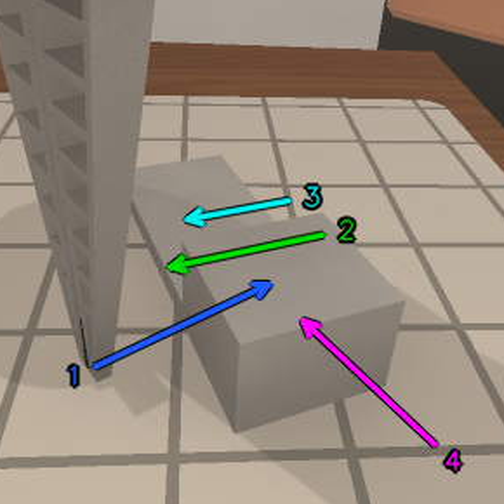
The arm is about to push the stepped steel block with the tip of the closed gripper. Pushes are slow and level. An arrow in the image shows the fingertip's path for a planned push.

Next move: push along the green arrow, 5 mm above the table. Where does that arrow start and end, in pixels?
From (322, 235) to (170, 267)

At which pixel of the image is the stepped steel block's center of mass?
(250, 276)

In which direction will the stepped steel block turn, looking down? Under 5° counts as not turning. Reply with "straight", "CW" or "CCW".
CCW
